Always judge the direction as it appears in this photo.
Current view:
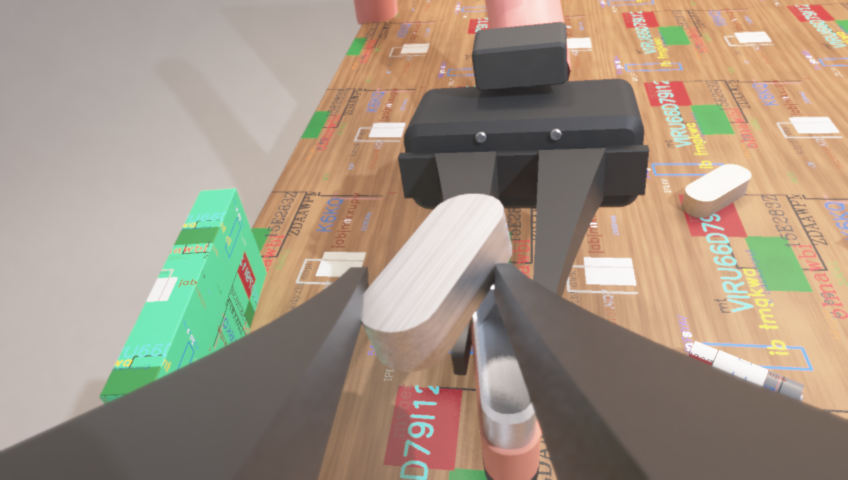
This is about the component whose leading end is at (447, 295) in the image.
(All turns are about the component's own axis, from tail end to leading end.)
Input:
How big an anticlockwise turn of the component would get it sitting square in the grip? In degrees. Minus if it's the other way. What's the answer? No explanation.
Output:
32
